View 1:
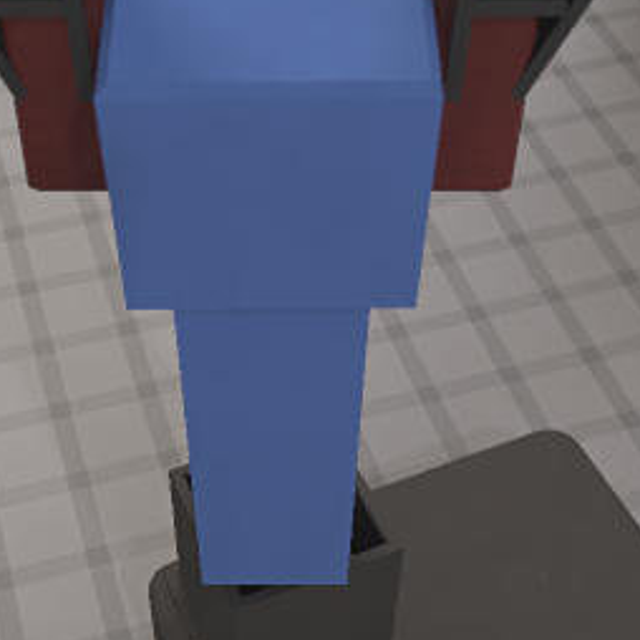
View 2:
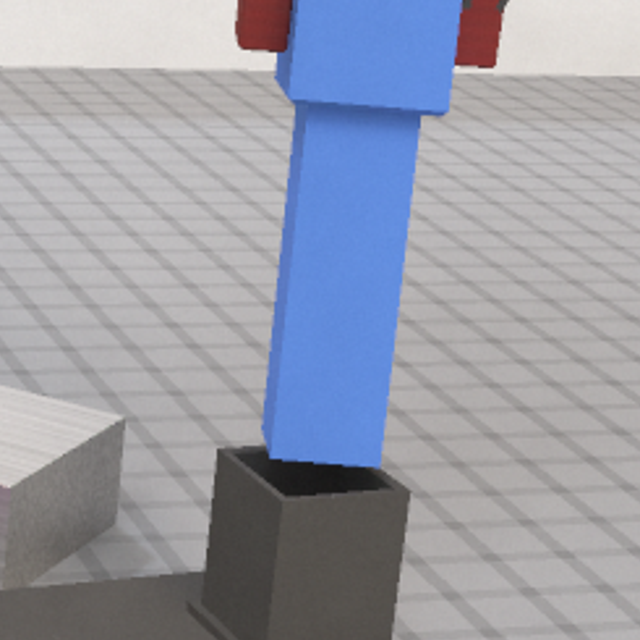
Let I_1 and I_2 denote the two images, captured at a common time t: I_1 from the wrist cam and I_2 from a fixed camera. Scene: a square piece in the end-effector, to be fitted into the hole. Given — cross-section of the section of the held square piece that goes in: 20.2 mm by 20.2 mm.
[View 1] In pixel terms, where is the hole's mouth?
(283, 508)

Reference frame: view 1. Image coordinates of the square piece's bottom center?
(274, 521)

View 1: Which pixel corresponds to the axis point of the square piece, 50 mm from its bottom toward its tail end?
(272, 302)

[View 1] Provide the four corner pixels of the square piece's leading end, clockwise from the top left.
(206, 462), (342, 461), (346, 584), (202, 584)

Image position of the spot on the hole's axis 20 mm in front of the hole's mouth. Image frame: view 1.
(284, 423)

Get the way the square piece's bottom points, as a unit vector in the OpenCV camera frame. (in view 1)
[0.01, 0.59, 0.81]

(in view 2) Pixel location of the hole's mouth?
(312, 469)

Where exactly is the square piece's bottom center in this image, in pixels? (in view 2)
(319, 448)

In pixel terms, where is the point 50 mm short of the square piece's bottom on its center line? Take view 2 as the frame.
(348, 184)

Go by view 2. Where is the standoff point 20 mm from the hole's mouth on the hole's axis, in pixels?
(324, 367)

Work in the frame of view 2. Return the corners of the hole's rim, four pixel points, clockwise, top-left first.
(231, 451), (336, 443), (396, 487), (287, 496)

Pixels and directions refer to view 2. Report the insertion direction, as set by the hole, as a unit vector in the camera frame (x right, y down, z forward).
[-0.07, 0.95, 0.29]

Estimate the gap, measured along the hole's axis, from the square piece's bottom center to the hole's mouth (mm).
2.7 mm

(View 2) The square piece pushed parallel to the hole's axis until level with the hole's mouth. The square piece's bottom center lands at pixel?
(317, 461)

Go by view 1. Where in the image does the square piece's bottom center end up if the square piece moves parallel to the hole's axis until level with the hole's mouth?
(274, 531)

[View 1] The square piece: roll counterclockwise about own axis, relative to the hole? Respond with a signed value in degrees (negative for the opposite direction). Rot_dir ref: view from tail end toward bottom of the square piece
-23

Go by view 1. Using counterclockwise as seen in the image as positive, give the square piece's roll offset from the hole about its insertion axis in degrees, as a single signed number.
-23

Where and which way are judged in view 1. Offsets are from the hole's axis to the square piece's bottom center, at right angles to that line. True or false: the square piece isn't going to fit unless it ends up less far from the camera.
False

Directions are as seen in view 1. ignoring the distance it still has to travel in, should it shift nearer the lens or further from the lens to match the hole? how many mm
further from the lens, 4.2 mm

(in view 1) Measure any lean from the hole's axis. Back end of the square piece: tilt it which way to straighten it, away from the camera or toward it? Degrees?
Away from the camera, 5°

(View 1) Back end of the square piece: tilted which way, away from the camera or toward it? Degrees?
Toward the camera, 5°

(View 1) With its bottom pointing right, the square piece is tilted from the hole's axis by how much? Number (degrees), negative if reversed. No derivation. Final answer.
0

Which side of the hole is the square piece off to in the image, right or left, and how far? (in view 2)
Right, 0.8 mm
